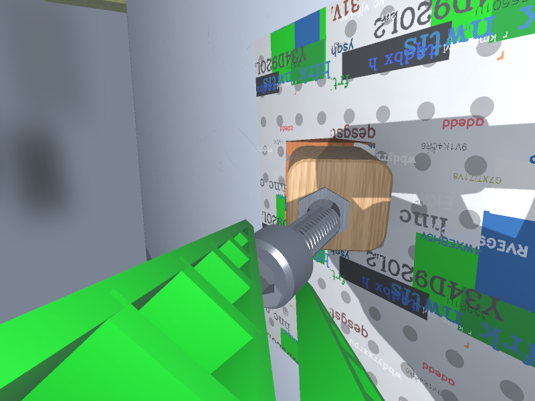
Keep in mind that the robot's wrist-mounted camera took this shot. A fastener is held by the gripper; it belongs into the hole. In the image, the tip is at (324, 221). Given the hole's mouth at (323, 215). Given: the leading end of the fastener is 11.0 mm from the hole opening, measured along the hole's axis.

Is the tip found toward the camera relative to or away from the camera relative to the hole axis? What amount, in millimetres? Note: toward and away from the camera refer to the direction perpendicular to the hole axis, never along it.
toward, 0.1 mm
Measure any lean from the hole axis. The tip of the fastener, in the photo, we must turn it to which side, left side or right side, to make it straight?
left
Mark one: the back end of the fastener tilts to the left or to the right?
left
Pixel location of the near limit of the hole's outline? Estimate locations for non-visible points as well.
(319, 199)
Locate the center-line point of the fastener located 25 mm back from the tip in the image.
(305, 237)
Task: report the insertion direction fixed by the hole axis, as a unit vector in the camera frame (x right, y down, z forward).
[0.10, -0.29, 0.95]
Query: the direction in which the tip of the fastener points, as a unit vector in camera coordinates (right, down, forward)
[0.54, -0.27, 0.80]
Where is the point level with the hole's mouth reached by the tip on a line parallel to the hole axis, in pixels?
(323, 214)
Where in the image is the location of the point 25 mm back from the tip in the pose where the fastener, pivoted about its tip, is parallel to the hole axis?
(328, 239)
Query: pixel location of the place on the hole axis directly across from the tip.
(324, 221)
